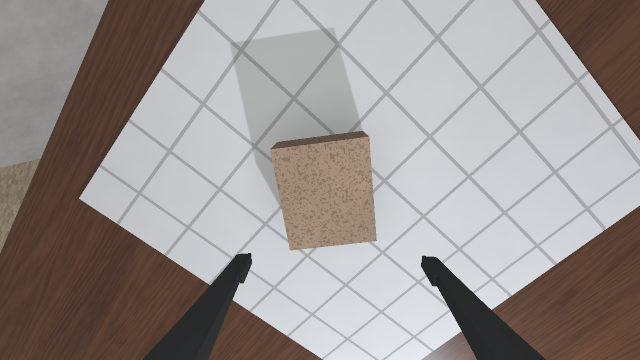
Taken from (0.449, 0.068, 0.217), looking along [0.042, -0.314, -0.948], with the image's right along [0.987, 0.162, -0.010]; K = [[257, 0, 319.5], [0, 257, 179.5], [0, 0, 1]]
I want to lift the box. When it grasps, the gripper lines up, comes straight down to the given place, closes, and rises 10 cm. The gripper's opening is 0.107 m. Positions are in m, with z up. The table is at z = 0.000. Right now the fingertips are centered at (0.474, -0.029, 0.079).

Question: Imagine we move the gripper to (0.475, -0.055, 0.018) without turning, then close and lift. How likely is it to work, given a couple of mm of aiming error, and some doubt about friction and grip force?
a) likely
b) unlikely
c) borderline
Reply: b

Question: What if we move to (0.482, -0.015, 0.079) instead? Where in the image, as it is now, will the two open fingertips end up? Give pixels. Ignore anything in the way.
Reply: (266, 240) and (439, 243)

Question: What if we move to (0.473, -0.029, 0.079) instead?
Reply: (250, 257) and (419, 260)

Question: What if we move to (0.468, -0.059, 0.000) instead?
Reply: (264, 234) and (376, 235)

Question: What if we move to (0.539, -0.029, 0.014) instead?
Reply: (344, 224) and (466, 226)

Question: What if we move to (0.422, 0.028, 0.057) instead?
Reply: (186, 151) and (355, 153)

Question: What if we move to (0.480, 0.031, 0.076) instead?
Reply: (271, 169) and (459, 171)

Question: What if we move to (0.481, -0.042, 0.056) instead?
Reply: (268, 255) and (414, 257)

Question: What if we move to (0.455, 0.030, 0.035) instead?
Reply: (247, 148) and (396, 149)
